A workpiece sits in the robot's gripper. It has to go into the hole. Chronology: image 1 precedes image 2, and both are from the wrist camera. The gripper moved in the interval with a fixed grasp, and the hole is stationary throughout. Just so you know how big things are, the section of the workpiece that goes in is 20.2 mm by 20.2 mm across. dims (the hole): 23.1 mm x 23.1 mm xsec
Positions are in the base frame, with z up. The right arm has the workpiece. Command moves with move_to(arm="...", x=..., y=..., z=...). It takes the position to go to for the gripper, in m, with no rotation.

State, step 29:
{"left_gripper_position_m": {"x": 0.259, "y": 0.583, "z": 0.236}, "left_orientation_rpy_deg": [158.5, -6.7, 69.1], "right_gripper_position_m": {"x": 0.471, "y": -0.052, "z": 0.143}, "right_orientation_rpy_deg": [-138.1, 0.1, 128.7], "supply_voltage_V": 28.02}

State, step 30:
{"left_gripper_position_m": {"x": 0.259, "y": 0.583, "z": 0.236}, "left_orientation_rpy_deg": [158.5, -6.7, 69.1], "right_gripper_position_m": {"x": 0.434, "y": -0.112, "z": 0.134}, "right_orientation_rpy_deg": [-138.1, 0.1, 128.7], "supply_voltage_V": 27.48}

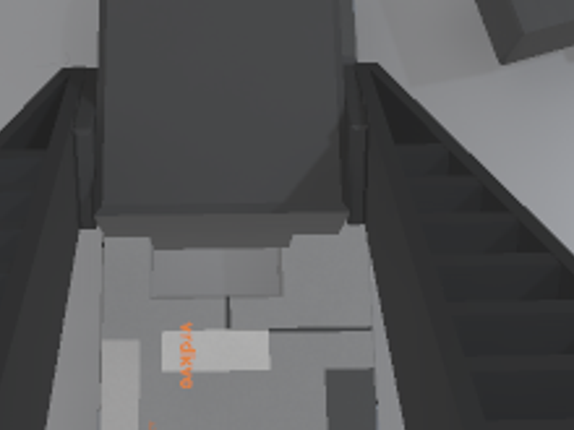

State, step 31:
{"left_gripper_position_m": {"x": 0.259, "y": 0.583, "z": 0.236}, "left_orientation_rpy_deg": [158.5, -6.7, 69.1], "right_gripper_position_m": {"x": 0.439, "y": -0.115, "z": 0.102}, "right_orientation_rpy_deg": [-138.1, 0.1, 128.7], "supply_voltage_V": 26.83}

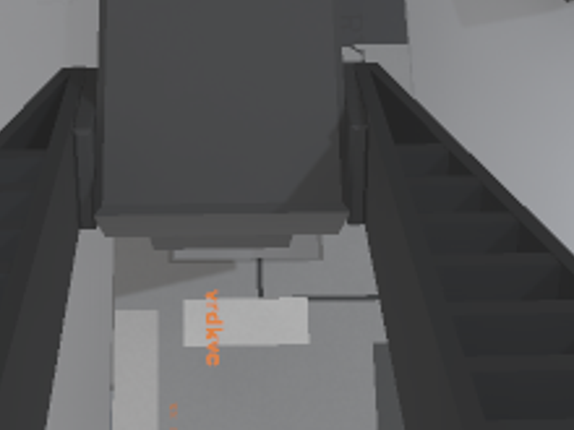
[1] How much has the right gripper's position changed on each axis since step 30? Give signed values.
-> {"x": 0.005, "y": -0.003, "z": -0.032}
